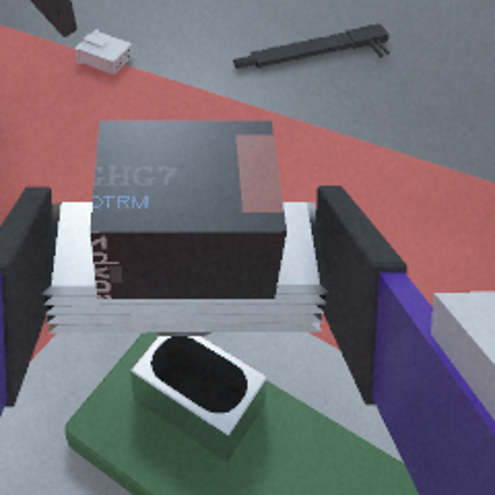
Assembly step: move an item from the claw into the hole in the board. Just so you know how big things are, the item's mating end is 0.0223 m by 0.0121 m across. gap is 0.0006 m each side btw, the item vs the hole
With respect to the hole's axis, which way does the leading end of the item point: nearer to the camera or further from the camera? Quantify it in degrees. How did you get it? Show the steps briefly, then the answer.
If it were straight, the item would be seen about 33° from end-on
It's seen about 31° from end-on
Its tail end leans 33 - 31 = 2° nearer to the camera, so its leading end points further from the camera
Final answer: further, 2 deg
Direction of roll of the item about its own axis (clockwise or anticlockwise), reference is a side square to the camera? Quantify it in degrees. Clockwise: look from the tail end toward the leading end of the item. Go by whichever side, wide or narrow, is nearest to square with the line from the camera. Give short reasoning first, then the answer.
Across its leading end, its midline runs from (149, 319) to (216, 319)
Square to the camera, that would run from (149, 318) to (216, 320)
So it's rolled about 2° anticlockwise
Final answer: anticlockwise, 2 deg
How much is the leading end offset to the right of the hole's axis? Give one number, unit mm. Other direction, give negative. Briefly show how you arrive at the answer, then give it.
Leading end at (183, 319), hole at (198, 372)
Gap along the axis ≈ 19.2 mm
Pushed straight in, it lands at (184, 366)
Its miss has a component of 14.2 px to the left
Scale that way ≈ 4.32 px/mm
Offset = 14.2 / 4.32 = 3.3 mm
Final answer: -3.3
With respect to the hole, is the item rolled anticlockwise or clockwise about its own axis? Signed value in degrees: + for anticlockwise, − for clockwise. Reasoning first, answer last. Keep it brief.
Across its leading end, its midline runs from (149, 319) to (216, 319)
Matched to the hole, that would run from (155, 302) to (211, 337)
So it's rolled about 36° anticlockwise
Final answer: 36
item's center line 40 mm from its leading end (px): (186, 201)
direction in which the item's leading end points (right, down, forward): [-0.01, 0.71, 0.71]
